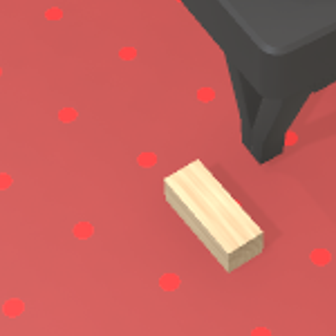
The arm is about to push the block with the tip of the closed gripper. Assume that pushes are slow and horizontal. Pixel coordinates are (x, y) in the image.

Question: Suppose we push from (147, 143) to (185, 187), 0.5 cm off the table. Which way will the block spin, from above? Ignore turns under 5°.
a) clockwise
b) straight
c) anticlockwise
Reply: b
